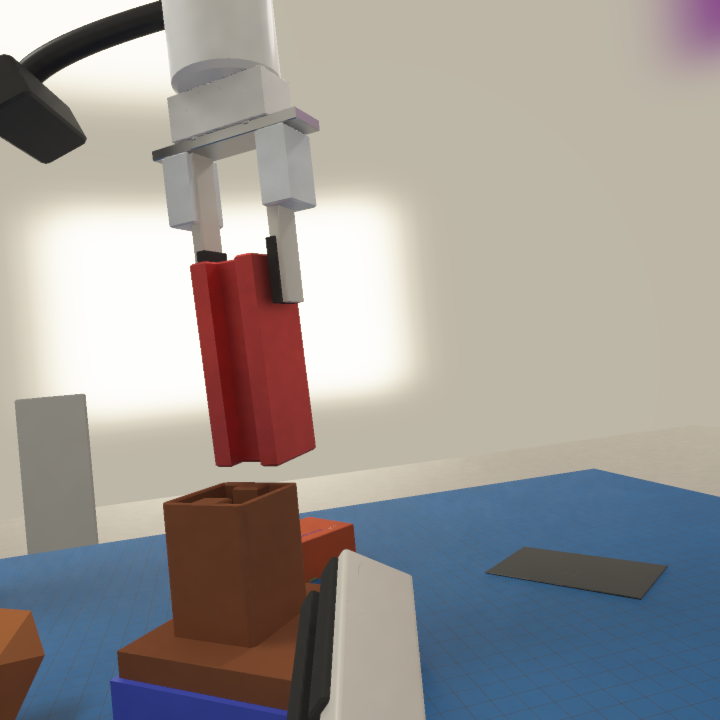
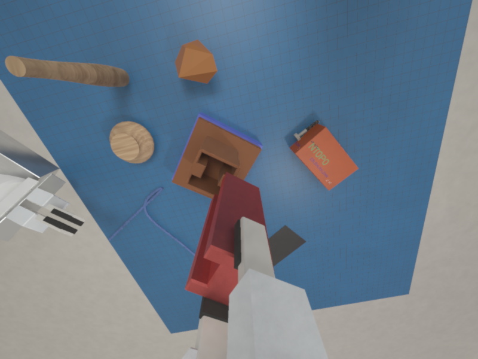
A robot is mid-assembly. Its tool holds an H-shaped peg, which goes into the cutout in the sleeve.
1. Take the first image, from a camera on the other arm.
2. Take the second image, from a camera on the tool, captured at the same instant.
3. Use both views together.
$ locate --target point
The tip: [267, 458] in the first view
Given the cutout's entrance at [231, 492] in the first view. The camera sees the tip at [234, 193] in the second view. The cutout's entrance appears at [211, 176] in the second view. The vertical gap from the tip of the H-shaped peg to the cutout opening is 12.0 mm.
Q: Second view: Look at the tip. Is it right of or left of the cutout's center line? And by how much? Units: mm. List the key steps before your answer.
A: Tip at [234, 193], cutout at [211, 176]
Gap along the axis ≈ 12.0 mm
Pushed straight in, it lands at [234, 188]
Its miss has a component of 23.6 px right
Scale that way ≈ 0.88 px/mm
Offset = 23.6 / 0.88 = 26.8 mm
Answer: 26.8 mm right

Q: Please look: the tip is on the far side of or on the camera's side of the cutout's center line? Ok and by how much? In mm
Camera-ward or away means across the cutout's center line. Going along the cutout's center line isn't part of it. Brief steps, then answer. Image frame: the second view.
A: The second view: tip at [234, 193], cutout at [211, 176]
The first view: tip at [267, 458], cutout at [231, 492]
Let g be the gap along the axis, d the offset away from the second view's camera, and s the offset to the right in the second view
s ≈ 26.9 mm
In the second view it looks 13.3 mm out along the axis: 0.43 g + 0.89 d - 0.13 s = 13.3
In the first view it looks 15.7 mm out along the axis: 0.98 g - 0.05 d + 0.17 s = 15.7
Solving: g = 12.0 mm, d = 13.1 mm
Answer: 13.1 mm to the far side

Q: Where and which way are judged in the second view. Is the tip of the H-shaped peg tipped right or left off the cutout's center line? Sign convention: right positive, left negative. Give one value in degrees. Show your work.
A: Tip at [234, 193]
50 mm back along its center line: [232, 221]
If it were straight, that would be at [235, 222]
The difference has a component of 3.4 px left
At about 1.15 px/mm, that's 3.4 / 1.15 = 3.0 mm
Its back end leans asin(3.0 / 50) = 3° that way, so its tip points right
Answer: +3

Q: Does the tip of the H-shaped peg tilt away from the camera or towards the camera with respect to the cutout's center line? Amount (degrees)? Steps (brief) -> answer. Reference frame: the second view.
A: If it were straight, the H-shaped peg would be seen about 30° from end-on
It's seen about 28° from end-on
Its back end leans 30 - 28 = 2° towards the camera, so its tip points away from the camera
Answer: 2 degrees away

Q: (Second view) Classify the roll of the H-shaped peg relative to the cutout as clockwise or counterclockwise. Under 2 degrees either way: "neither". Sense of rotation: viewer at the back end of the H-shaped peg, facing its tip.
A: neither
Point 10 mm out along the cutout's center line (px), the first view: [230, 472]
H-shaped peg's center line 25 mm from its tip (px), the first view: [261, 412]
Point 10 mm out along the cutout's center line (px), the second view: [210, 180]
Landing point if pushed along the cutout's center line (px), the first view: [269, 480]

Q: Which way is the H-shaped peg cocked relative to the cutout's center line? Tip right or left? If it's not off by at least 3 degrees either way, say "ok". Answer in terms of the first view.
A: ok

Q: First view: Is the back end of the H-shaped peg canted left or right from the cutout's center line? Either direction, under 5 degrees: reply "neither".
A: neither
